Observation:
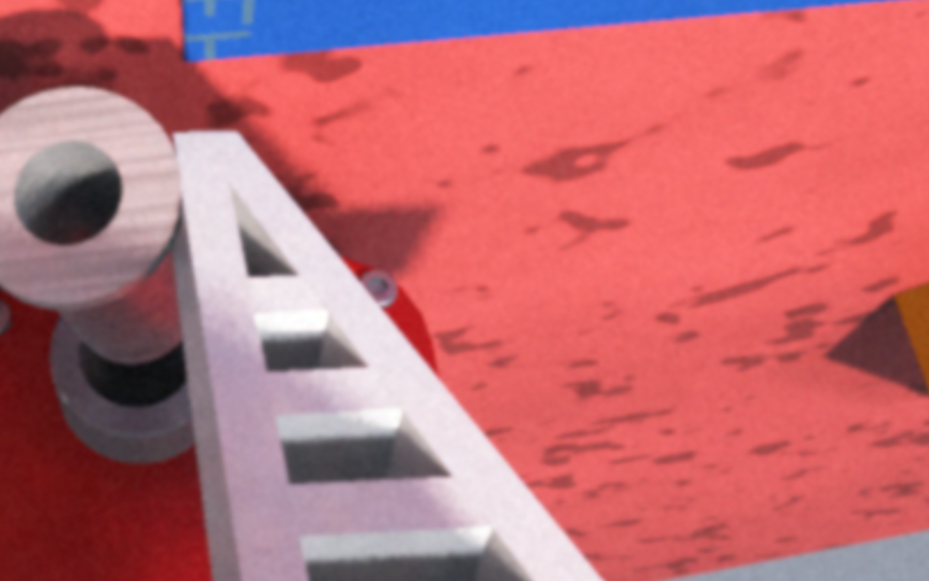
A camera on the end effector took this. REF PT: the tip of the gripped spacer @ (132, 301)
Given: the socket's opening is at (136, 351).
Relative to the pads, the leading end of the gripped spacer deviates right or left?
right
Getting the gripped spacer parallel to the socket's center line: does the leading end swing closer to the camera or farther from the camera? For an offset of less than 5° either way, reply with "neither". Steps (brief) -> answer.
Leading end at (132, 301)
30 mm back along its center line: (71, 199)
If it were straight, that would be at (114, 137)
The difference has a component of 52.5 px closer to the camera
At about 11.91 px/mm, that's 52.5 / 11.91 = 4.4 mm
Its back end leans asin(4.4 / 30) = 8° that way, so its leading end points farther from the camera
So: closer
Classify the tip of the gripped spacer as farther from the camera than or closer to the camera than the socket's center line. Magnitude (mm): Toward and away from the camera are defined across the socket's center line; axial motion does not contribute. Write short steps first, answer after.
Leading end at (132, 301), socket at (136, 351)
Gap along the axis ≈ 16.0 mm
Pushed straight in, it lands at (139, 361)
Its miss has a component of 10.1 px closer to the camera
Scale that way ≈ 8.77 px/mm
Offset = 10.1 / 8.77 = 1.2 mm
So: 1.2 mm closer
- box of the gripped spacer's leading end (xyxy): [71, 241, 195, 363]
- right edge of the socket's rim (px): (195, 345)
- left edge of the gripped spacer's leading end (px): (71, 310)
